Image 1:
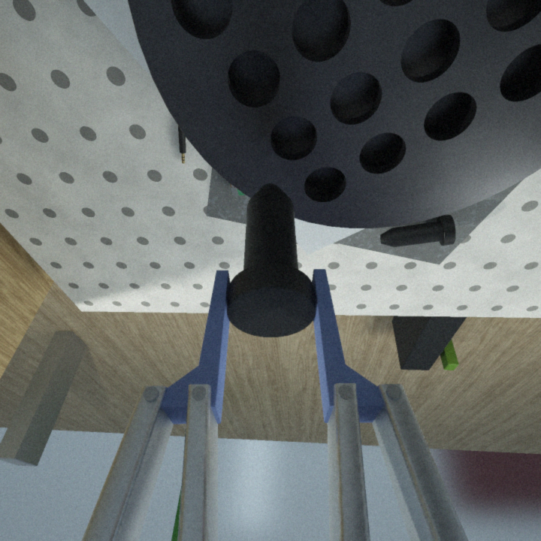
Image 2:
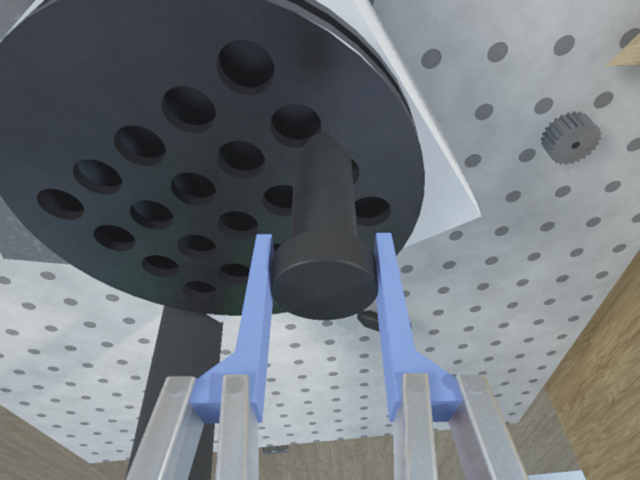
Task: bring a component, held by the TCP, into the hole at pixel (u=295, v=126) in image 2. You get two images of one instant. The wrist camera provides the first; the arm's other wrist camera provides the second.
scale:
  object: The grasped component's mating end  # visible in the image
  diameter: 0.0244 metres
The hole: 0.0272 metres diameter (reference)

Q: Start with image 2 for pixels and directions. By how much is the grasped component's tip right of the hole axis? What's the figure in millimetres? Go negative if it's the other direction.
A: 13.3
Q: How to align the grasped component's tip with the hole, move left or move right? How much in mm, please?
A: left, 13.3 mm
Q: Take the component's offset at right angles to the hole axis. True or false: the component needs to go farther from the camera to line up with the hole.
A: True
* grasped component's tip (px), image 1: (270, 192)
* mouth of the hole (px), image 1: (293, 139)
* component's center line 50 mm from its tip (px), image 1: (270, 258)
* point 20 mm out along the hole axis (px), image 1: (295, 157)
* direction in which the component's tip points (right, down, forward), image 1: [0.00, -0.76, 0.65]
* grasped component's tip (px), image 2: (322, 143)
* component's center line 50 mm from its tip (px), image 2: (323, 224)
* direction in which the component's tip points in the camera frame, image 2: [0.00, -0.76, 0.66]
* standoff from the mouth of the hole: 32.5 mm
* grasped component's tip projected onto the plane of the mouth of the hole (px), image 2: (322, 104)
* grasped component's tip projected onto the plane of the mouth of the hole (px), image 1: (269, 160)
